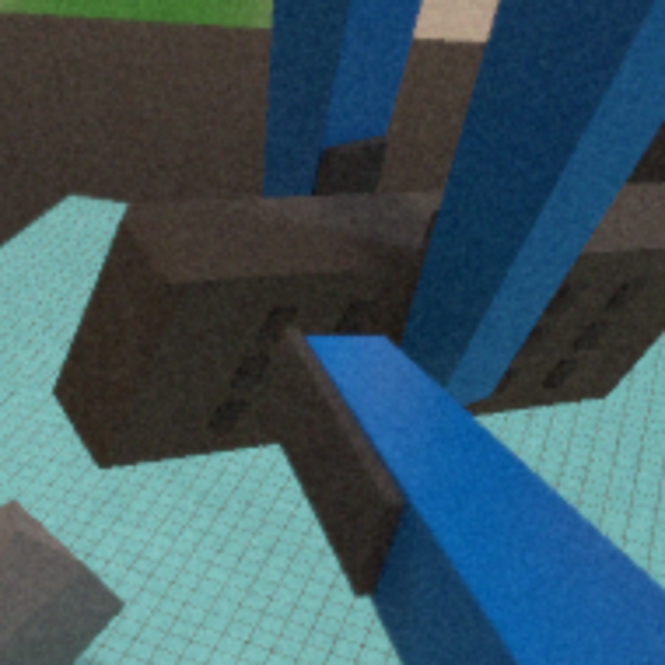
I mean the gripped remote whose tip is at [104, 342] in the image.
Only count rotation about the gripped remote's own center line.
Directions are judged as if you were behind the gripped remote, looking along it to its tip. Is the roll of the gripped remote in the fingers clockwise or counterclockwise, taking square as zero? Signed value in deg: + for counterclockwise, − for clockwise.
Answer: 10

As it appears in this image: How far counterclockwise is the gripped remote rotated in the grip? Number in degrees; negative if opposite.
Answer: -10

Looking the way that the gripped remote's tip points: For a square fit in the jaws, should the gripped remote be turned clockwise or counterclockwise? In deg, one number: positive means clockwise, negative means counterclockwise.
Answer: 10

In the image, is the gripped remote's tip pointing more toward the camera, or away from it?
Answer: Toward
